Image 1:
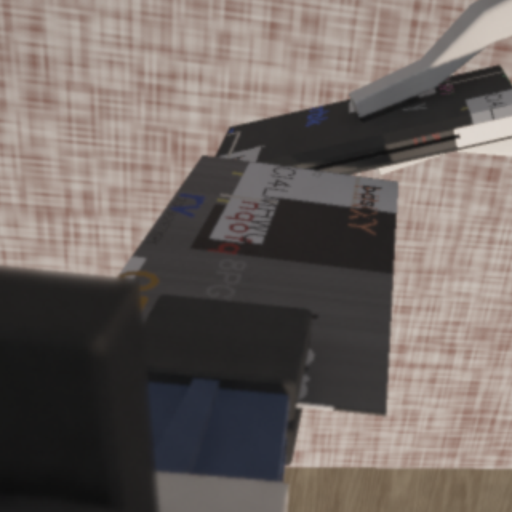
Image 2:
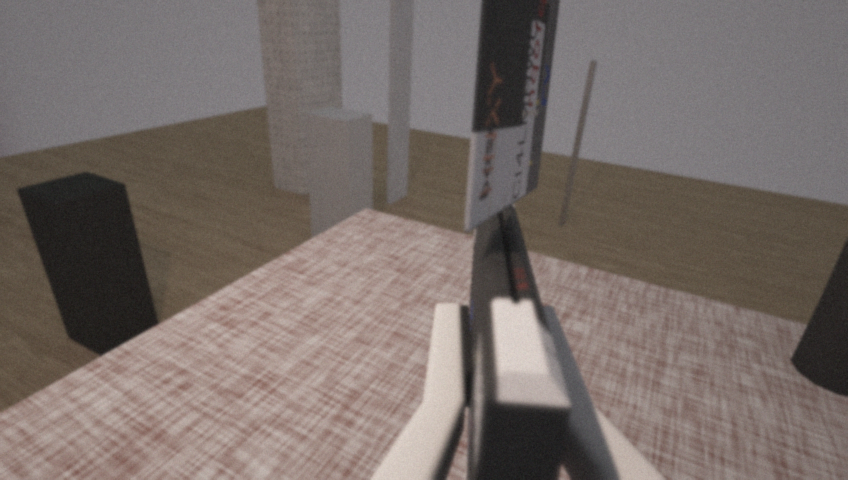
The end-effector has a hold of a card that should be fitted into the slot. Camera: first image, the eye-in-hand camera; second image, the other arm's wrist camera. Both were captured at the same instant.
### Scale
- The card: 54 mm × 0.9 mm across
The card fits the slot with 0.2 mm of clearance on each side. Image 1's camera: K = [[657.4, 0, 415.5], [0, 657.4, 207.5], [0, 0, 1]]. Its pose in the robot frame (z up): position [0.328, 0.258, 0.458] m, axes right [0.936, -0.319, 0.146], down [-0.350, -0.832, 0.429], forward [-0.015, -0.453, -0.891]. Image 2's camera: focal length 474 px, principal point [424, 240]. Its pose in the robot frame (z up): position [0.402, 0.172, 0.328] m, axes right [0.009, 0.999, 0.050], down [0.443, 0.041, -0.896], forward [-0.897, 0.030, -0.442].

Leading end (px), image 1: [301, 169]
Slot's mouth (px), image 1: [363, 157]
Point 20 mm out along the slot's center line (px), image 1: [363, 190]
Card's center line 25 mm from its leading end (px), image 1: [285, 213]
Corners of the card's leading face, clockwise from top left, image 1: [207, 155], [393, 180], [393, 183], [207, 158]
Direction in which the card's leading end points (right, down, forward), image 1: [0.00, -0.48, 0.88]
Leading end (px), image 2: [508, 206]
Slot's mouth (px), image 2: [505, 239]
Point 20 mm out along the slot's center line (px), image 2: [514, 139]
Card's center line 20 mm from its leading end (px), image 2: [517, 118]
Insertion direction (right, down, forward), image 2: [-0.02, 0.93, 0.36]
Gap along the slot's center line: 1.9 mm
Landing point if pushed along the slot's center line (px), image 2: [507, 213]
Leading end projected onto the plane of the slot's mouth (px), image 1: [302, 166]

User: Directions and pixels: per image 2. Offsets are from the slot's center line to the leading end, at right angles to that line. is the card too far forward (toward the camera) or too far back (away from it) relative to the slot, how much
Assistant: too far back, 17.4 mm

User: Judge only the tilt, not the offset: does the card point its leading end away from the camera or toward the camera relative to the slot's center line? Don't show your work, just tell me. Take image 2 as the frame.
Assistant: Toward

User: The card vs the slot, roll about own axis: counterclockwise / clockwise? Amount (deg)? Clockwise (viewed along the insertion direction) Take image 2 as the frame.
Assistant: 20.8° clockwise

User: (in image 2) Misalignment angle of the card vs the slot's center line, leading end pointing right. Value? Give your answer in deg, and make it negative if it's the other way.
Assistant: -0.7

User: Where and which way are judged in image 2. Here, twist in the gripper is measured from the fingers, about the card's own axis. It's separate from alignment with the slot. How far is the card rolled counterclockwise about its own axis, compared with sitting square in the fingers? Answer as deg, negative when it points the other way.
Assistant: -1.4

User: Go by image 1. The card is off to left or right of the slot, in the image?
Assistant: Left

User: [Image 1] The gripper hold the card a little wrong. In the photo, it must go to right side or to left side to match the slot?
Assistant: Right side
